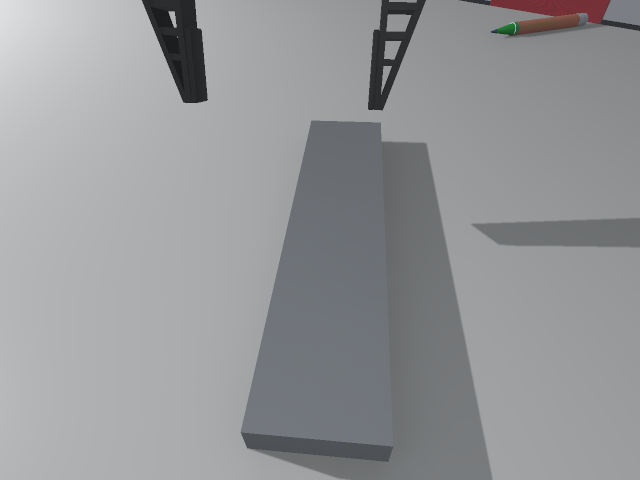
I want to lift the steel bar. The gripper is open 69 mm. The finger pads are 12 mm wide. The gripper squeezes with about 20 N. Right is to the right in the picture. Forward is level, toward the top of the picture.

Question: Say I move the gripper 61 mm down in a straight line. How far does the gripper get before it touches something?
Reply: About 43 mm
